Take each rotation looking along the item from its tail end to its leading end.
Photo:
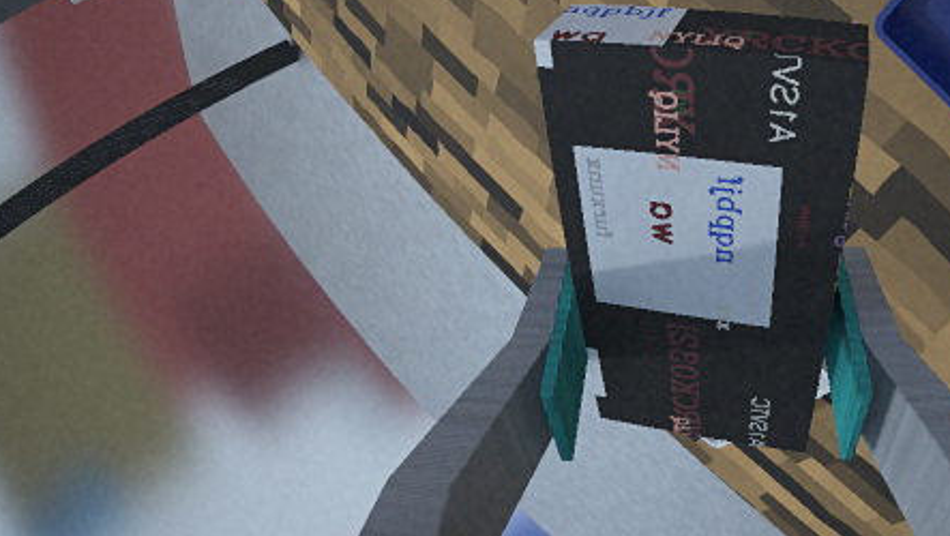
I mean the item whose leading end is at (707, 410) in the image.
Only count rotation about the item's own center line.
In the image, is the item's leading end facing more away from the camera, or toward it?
Away
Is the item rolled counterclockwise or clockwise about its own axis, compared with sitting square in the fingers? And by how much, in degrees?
Clockwise, 12°
